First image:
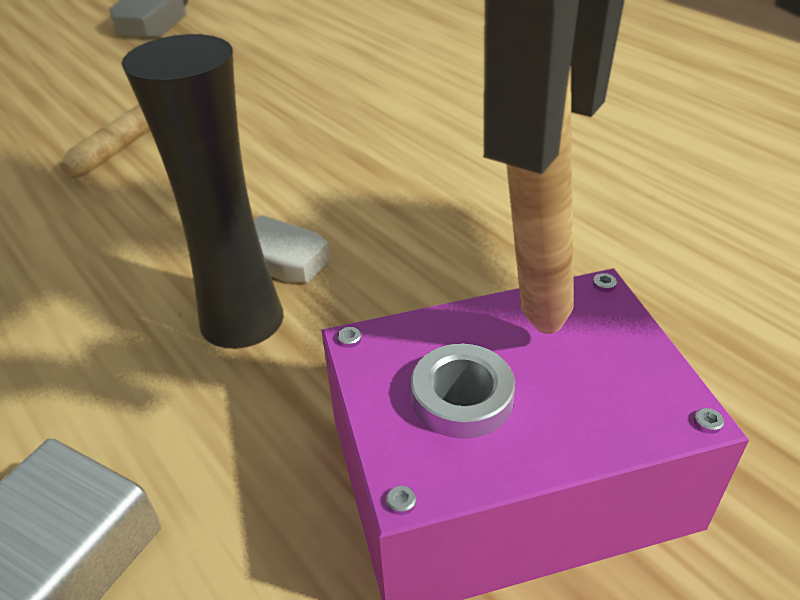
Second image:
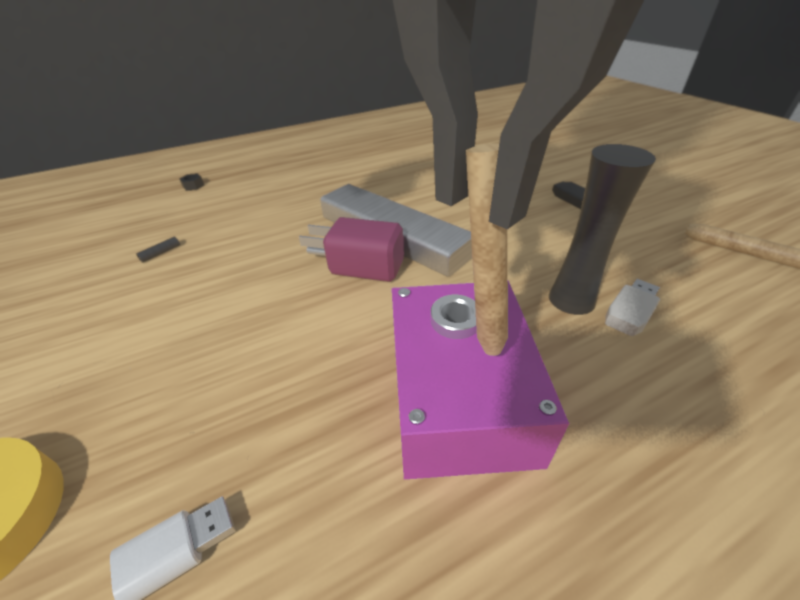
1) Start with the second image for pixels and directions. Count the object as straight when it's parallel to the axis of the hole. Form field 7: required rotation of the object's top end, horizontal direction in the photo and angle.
Right, 9°
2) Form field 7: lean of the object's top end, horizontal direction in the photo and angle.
Left, 9°
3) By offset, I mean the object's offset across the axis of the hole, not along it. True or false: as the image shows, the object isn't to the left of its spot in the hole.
True
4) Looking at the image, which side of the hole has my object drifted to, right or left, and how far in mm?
Right, 15.4 mm
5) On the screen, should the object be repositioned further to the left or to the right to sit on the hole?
It should be repositioned further to the left.
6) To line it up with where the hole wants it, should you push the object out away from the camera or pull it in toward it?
Push out
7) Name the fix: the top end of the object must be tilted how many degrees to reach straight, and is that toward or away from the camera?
9 degrees toward the camera
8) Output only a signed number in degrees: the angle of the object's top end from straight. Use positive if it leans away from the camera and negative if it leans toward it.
9
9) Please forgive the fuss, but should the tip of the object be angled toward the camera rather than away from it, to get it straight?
No
